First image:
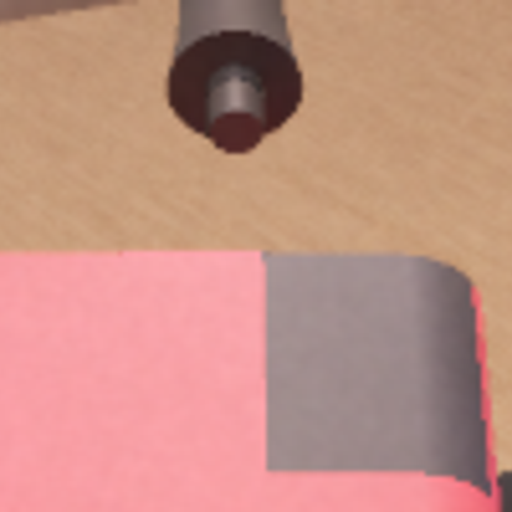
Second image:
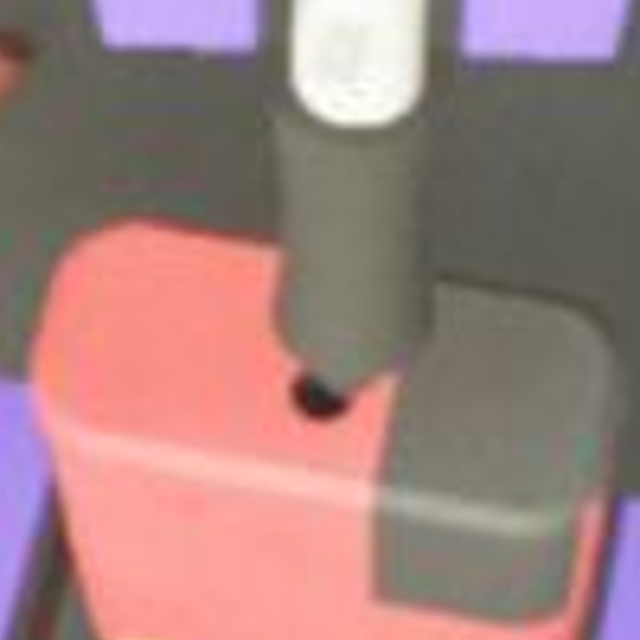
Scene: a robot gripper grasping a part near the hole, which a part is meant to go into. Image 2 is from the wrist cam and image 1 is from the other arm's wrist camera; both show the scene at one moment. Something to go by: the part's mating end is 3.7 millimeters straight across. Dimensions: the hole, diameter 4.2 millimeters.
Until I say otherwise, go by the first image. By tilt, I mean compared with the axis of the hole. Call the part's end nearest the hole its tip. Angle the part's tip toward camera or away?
away
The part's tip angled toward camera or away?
toward
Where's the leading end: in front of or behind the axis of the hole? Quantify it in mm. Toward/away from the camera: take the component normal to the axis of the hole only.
In front, 3.6 mm
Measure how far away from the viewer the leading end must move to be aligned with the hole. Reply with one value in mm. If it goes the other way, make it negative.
3.6
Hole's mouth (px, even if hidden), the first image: [195, 308]
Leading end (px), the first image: [236, 132]
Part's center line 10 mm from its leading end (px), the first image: [233, 55]
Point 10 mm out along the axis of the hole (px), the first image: [195, 199]
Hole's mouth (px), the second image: [322, 392]
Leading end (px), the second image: [350, 370]
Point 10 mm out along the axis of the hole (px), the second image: [319, 324]
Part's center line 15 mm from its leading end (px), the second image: [355, 212]
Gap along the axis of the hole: 12.7 mm
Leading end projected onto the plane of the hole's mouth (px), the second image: [353, 455]
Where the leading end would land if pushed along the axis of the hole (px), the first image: [238, 269]
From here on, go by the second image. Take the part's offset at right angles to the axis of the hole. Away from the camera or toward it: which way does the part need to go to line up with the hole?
away
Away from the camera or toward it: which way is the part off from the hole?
toward
